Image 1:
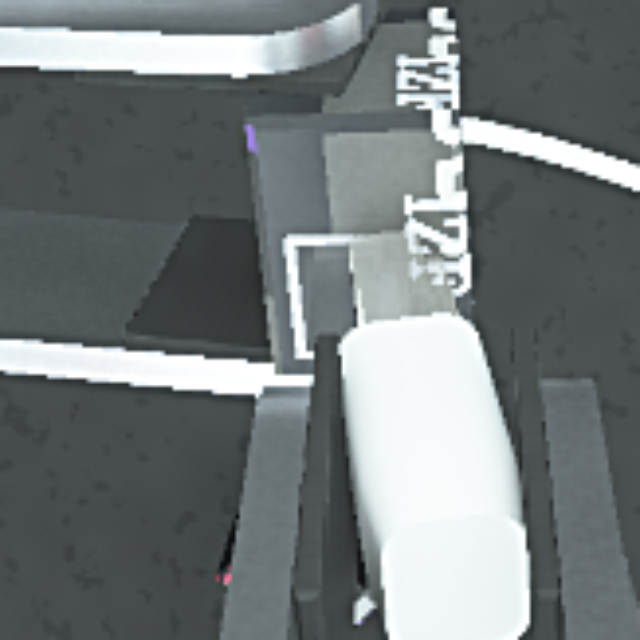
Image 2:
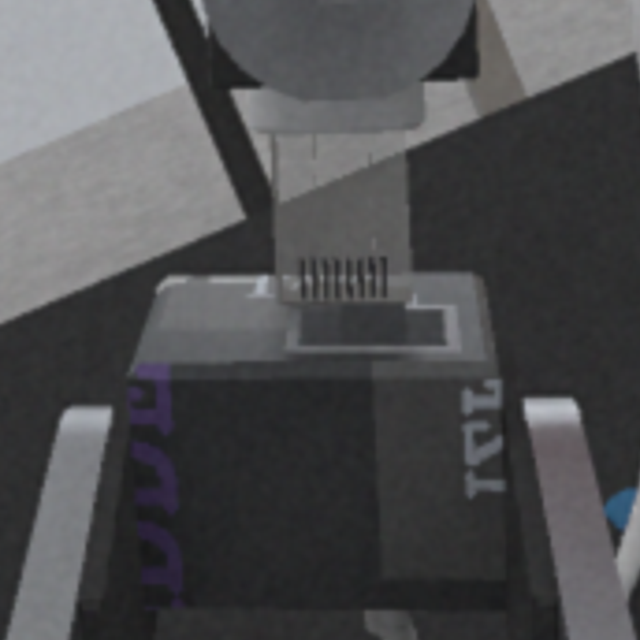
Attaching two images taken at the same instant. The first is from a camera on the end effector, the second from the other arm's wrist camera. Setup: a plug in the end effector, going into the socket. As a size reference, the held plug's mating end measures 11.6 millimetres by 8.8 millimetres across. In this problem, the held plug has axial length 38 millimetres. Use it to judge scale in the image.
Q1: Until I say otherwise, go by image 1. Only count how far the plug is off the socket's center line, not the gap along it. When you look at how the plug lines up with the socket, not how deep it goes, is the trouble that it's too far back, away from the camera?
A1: No
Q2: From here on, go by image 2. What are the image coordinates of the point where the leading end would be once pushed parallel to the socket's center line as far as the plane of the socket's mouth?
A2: (346, 305)
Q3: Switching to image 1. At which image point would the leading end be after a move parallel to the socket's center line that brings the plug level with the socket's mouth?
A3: (386, 276)
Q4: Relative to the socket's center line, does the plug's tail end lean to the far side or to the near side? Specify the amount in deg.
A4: near side, 1.1 degrees
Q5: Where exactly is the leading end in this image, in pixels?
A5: (385, 282)
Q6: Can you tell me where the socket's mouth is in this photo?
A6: (338, 297)
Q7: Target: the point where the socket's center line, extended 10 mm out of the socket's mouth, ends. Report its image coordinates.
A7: (333, 365)
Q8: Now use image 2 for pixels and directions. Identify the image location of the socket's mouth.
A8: (372, 328)
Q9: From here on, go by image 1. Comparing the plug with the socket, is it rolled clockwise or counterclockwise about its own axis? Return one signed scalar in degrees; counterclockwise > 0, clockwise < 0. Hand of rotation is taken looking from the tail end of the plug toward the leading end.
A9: 0.0
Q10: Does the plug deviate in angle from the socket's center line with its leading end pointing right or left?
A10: left
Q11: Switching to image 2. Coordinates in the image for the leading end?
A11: (345, 295)
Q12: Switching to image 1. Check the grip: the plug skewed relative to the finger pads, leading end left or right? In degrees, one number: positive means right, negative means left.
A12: -9.1
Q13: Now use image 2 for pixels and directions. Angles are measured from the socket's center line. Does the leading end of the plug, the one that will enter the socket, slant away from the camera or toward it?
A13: toward
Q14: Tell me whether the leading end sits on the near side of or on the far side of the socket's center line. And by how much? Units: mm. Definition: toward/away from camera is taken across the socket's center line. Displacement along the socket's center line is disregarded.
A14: far side, 5 mm
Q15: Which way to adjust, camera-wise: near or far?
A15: Near.
